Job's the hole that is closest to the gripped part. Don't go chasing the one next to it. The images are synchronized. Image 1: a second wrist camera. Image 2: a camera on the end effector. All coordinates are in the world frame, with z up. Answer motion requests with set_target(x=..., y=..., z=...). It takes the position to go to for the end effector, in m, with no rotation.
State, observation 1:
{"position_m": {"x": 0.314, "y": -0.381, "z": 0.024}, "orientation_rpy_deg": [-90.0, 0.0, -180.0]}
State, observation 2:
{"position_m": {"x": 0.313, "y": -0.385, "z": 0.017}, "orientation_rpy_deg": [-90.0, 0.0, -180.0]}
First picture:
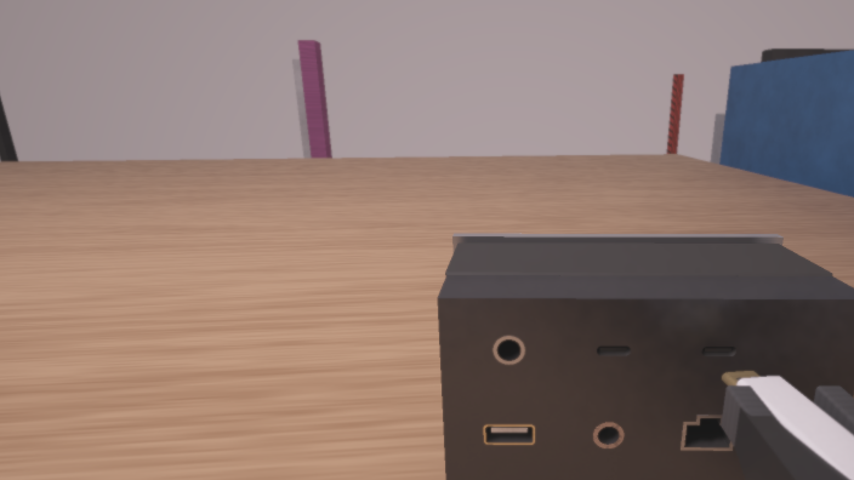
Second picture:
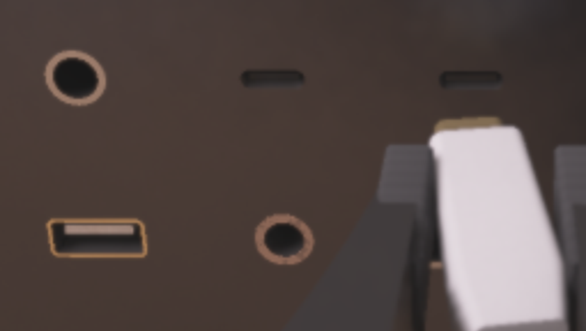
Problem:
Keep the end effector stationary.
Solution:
set_target(x=0.313, y=-0.385, z=0.017)
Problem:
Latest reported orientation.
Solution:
[-90.0, 0.0, -180.0]
